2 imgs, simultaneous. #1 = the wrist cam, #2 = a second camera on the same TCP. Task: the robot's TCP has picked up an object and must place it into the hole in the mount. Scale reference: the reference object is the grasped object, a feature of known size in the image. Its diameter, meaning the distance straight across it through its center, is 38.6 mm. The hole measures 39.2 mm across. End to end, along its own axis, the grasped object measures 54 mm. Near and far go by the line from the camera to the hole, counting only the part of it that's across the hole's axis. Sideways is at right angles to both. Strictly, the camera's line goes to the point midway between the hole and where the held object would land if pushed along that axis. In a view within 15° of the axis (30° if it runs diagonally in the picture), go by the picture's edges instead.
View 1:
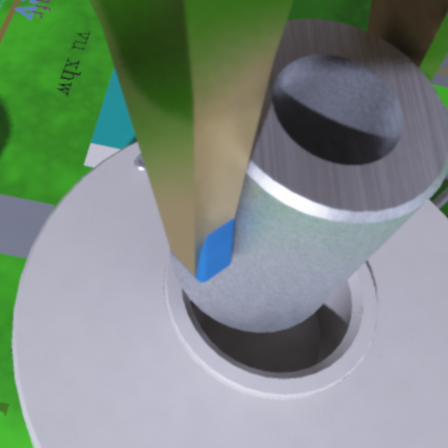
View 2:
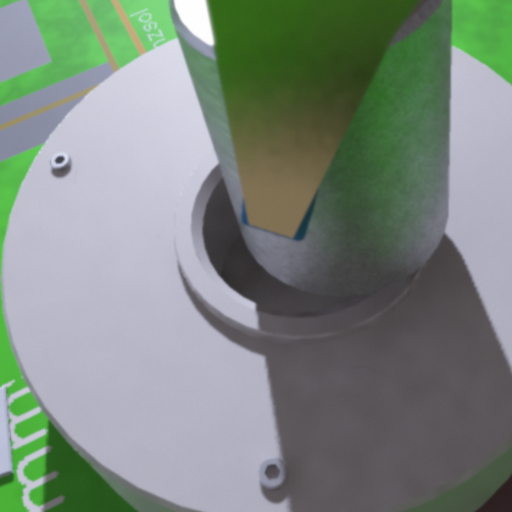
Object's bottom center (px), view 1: [253, 249]
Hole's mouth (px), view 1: [273, 286]
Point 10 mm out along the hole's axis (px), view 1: [285, 267]
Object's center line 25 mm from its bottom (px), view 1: [285, 197]
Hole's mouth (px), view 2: [298, 214]
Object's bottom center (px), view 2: [340, 203]
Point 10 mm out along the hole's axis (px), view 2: [294, 184]
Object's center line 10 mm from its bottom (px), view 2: [335, 169]
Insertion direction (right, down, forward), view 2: [0.16, 0.65, 0.74]
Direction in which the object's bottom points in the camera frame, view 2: [0.21, 0.68, 0.70]
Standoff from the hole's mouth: 5.8 mm
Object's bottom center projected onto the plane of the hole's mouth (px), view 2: [341, 220]
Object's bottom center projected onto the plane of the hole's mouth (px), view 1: [248, 261]
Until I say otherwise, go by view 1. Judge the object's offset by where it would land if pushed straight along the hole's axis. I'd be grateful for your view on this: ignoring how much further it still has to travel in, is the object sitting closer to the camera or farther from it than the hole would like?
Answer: farther
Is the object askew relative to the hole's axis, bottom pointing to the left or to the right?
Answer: Left
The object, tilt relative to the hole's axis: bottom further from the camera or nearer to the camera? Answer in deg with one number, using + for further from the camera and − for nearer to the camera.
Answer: 3
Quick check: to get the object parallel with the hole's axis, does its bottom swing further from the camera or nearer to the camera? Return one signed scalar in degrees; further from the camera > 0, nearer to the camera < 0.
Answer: -3
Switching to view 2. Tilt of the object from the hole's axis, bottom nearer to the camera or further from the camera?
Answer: Nearer
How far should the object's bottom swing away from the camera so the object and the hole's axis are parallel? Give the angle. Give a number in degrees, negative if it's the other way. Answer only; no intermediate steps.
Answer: 3
